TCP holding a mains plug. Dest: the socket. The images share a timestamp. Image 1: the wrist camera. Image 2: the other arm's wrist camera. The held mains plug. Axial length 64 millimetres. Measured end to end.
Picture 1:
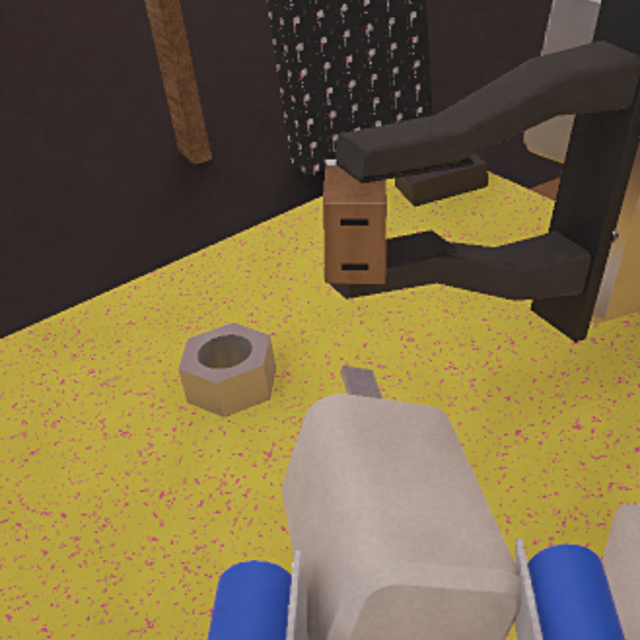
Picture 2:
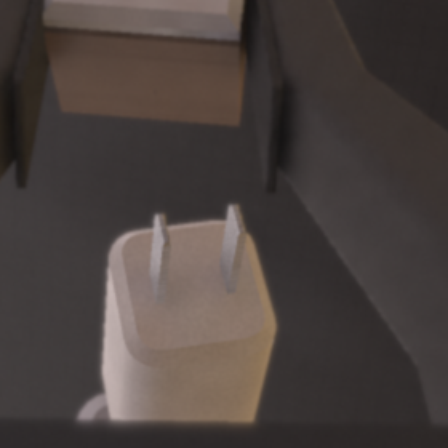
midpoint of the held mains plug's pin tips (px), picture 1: x=346, y=395
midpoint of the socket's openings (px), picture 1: x=354, y=244
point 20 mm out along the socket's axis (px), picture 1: x=353, y=291
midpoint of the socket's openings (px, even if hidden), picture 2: x=157, y=69
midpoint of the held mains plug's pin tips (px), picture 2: x=200, y=223
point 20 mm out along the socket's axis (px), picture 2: x=164, y=140
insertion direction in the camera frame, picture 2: [-0.04, -0.56, -0.83]
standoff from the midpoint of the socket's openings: 51 mm
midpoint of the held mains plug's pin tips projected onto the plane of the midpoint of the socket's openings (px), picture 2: x=191, y=65
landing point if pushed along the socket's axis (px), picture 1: x=350, y=260

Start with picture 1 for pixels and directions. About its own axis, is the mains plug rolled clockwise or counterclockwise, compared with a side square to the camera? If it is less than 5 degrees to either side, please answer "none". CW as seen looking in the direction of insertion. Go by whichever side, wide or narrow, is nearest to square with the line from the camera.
clockwise

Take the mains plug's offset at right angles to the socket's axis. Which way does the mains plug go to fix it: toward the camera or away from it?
Toward the camera, 4 mm.

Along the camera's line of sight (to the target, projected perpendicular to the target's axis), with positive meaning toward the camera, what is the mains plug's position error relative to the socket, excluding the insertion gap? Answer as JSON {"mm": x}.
{"mm": -4}

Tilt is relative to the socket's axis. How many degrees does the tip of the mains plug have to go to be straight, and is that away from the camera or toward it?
5°, toward the camera

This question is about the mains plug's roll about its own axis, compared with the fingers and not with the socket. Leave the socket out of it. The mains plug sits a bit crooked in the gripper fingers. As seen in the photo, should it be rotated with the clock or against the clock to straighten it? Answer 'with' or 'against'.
against

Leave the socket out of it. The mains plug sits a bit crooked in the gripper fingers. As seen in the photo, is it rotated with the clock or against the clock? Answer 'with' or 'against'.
with

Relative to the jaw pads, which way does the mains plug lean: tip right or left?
left

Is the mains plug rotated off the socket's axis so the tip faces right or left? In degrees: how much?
11 degrees left

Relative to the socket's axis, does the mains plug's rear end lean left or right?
right

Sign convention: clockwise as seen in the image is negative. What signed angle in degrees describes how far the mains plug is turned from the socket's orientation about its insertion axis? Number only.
-18
